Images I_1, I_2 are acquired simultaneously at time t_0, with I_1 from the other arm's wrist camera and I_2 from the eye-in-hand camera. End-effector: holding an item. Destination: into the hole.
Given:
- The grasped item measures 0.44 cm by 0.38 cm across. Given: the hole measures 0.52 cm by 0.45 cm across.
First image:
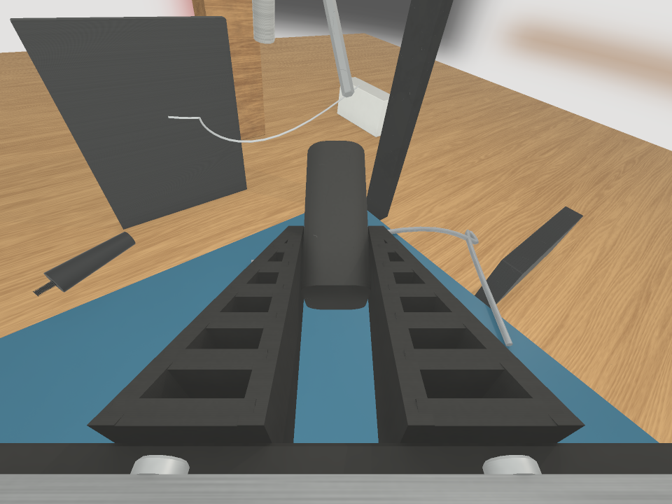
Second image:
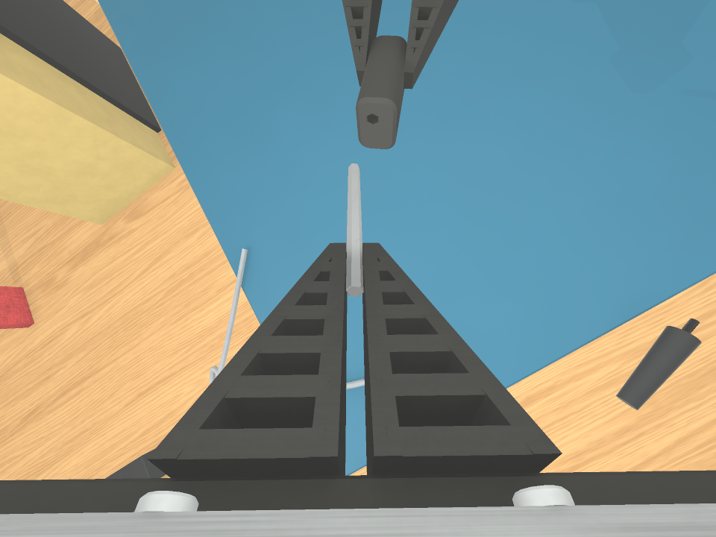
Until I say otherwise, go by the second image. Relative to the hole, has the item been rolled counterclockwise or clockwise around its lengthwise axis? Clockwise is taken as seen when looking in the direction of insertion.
Counterclockwise
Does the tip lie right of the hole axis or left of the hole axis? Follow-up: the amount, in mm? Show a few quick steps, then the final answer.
Tip at (353, 167), hole at (372, 119)
Gap along the axis ≈ 27.7 mm
Pushed straight in, it lands at (365, 118)
Its miss has a component of 7.1 px left
Scale that way ≈ 2.39 px/mm
Offset = 7.1 / 2.39 = 3.0 mm
Answer: 3.0 mm left
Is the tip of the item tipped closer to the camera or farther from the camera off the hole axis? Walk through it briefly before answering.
If it were straight, the item would be seen about 48° from end-on
It's seen about 25° from end-on
Its back end leans 48 - 25 = 23° closer to the camera, so its tip points farther from the camera
Answer: Farther
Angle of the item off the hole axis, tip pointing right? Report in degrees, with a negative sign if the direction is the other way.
-6
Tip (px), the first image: (348, 94)
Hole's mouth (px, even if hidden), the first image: (340, 158)
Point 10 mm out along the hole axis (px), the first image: (340, 134)
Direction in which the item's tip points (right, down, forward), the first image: [0.20, 0.98, -0.02]
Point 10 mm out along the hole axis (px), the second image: (368, 136)
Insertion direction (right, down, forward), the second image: [0.17, -0.89, 0.43]
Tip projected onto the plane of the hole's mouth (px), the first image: (349, 157)
